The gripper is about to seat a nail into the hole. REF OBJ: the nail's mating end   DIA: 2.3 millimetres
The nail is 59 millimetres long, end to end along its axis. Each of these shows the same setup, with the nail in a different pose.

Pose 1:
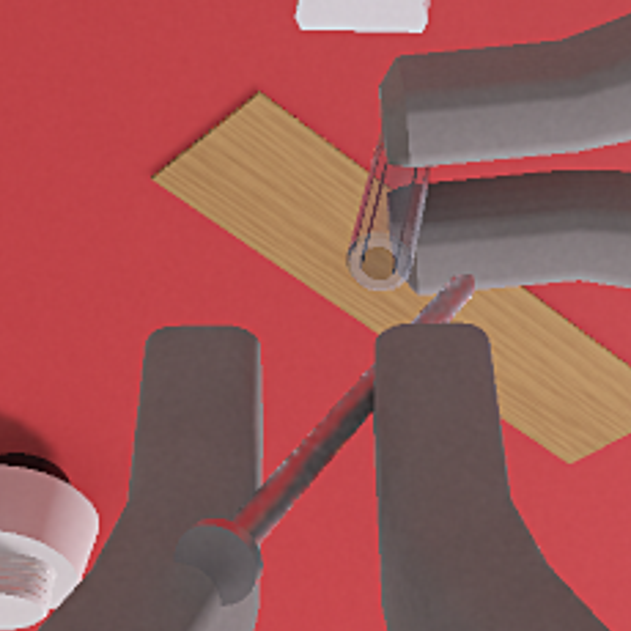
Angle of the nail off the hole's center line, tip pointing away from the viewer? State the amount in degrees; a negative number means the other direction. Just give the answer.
8.8

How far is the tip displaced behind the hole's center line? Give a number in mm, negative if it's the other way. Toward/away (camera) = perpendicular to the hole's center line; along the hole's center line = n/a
-3.0

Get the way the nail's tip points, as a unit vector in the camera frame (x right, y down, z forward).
[0.32, -0.35, 0.88]

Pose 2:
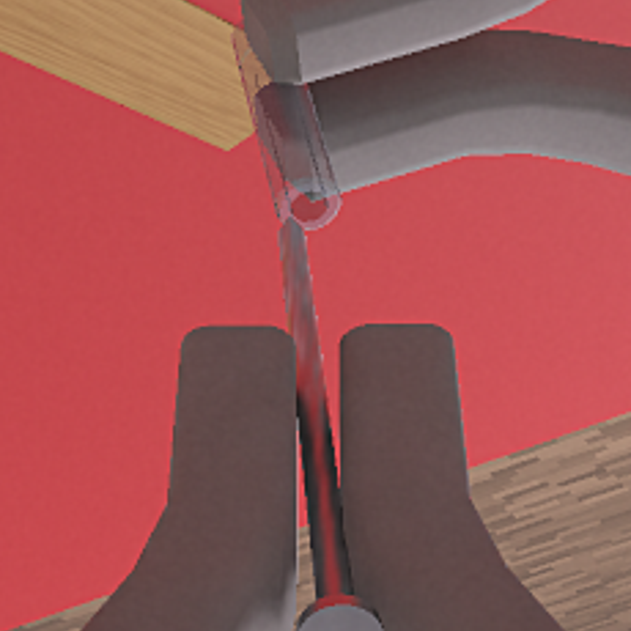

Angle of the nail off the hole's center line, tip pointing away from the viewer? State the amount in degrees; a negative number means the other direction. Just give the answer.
15.9

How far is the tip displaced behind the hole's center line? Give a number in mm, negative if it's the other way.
-1.7

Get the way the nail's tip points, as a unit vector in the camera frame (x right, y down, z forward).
[-0.06, -0.50, 0.86]

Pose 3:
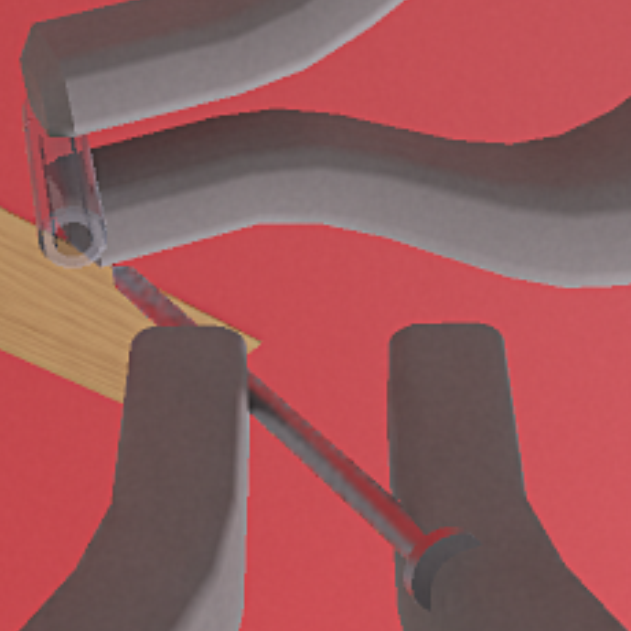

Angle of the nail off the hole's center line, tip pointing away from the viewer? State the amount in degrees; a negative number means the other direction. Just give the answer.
7.5

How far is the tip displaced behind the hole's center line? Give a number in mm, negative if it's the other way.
2.0

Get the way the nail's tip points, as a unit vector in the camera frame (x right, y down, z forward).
[-0.42, -0.37, 0.83]

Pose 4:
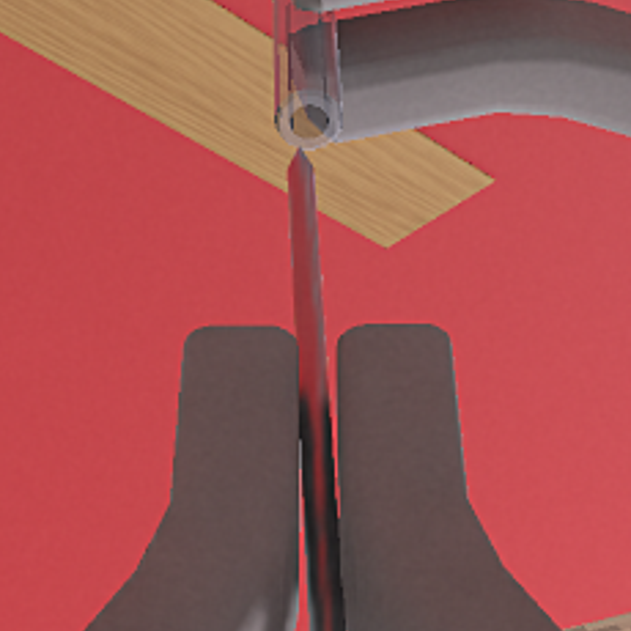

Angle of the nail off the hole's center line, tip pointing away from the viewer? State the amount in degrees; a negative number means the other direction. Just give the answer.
-2.6

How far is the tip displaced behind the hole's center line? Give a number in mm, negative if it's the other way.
0.0

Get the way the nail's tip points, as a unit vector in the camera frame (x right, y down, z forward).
[-0.04, -0.67, 0.74]

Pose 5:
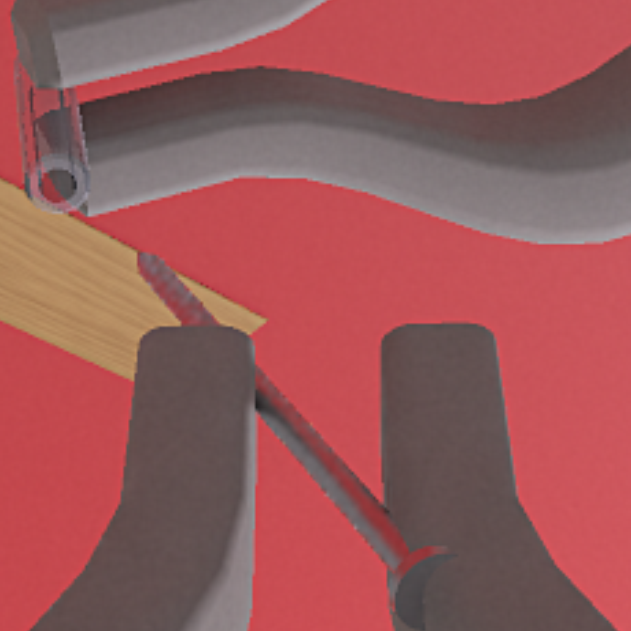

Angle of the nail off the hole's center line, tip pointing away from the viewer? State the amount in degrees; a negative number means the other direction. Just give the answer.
6.5

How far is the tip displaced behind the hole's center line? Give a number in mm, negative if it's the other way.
2.6

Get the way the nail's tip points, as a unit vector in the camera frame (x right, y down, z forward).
[-0.37, -0.40, 0.84]

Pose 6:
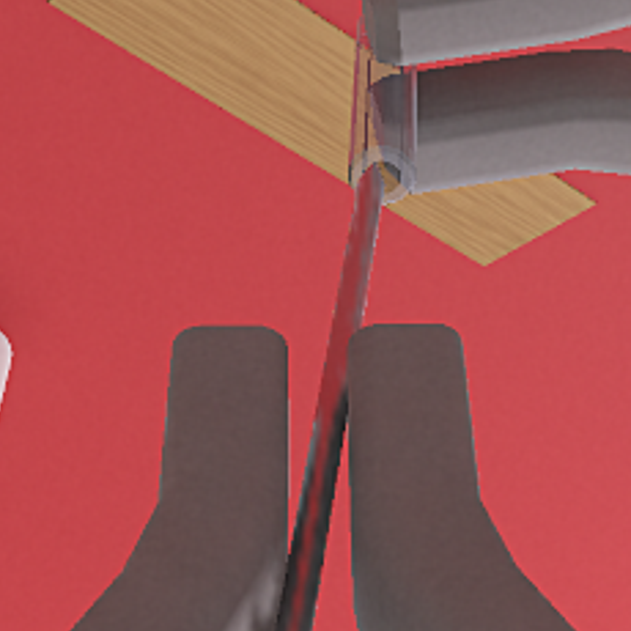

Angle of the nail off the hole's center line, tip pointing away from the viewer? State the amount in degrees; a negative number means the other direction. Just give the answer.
0.0

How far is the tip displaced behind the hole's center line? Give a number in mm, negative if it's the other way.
-2.8

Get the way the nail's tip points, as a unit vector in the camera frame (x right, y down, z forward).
[0.11, -0.64, 0.76]

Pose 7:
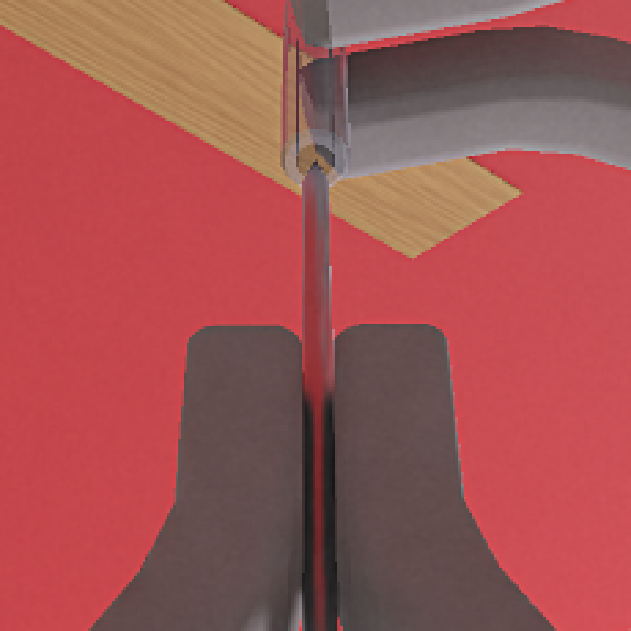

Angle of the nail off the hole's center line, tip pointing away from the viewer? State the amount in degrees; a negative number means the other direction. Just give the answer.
0.0

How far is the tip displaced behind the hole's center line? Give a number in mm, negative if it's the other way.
0.0

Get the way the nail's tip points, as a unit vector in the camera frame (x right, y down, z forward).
[-0.01, -0.64, 0.77]

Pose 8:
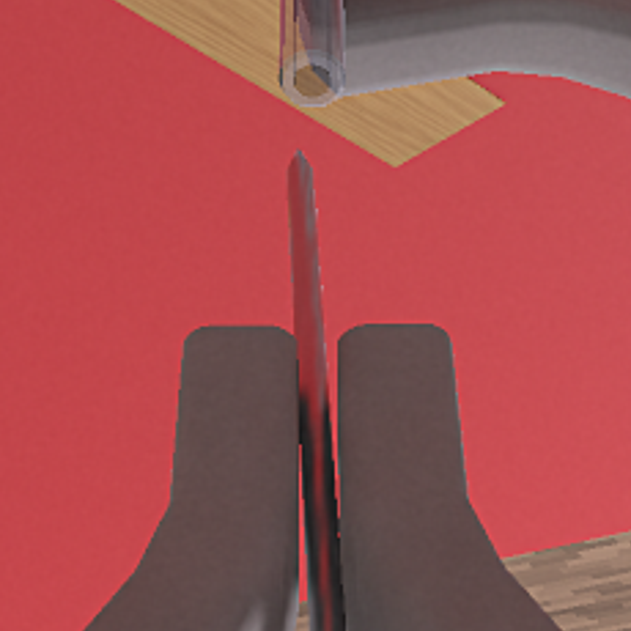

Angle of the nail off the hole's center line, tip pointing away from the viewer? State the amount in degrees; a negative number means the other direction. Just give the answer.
0.9

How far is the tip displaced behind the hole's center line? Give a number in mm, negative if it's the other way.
0.4

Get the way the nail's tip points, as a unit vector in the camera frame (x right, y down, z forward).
[-0.04, -0.67, 0.74]
